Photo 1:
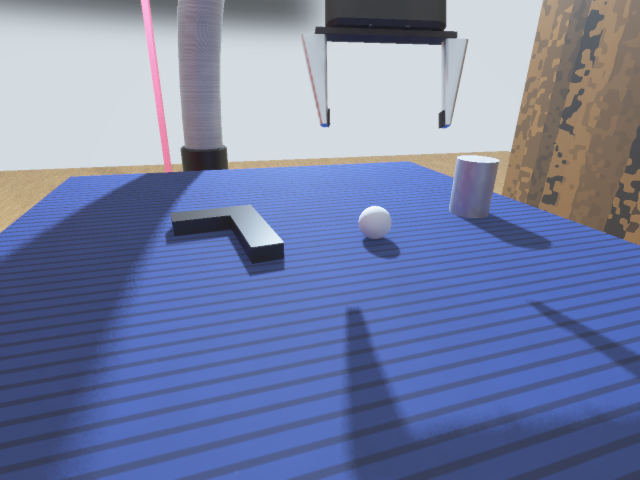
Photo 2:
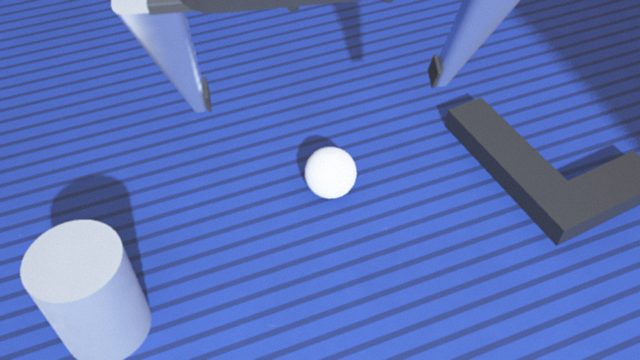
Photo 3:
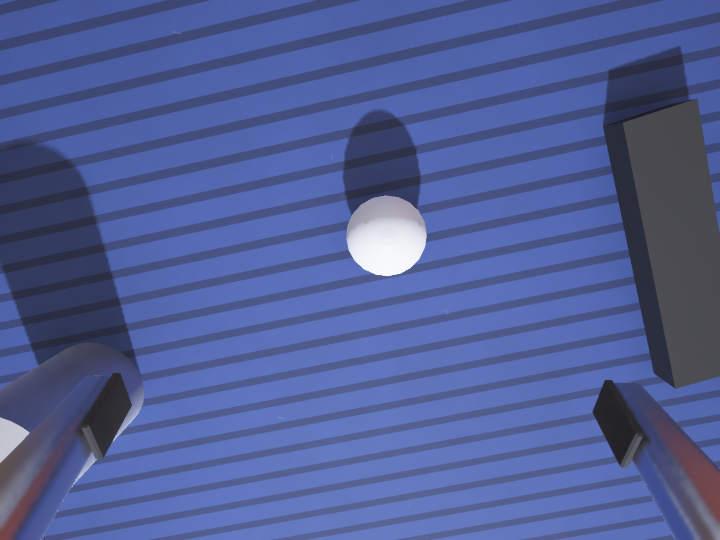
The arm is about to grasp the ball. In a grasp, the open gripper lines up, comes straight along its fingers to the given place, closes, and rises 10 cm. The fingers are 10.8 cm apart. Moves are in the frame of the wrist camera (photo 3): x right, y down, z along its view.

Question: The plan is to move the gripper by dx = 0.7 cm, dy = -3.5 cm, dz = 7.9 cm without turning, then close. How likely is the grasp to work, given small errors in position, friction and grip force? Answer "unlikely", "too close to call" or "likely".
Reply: too close to call
